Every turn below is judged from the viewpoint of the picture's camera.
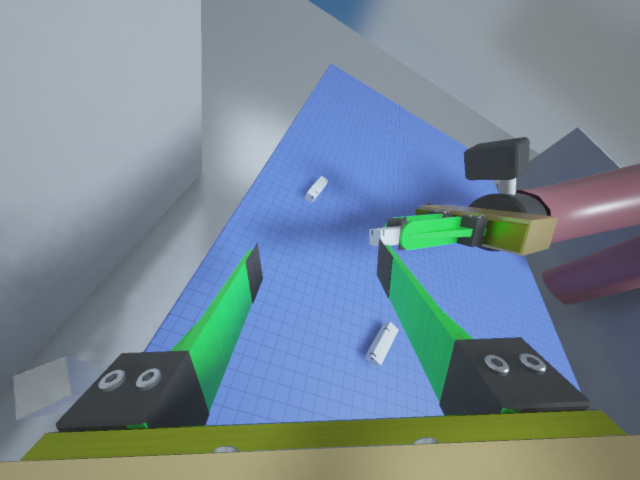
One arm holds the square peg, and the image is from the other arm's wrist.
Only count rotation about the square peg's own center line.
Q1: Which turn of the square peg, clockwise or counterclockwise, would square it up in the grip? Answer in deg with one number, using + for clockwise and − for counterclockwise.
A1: +8
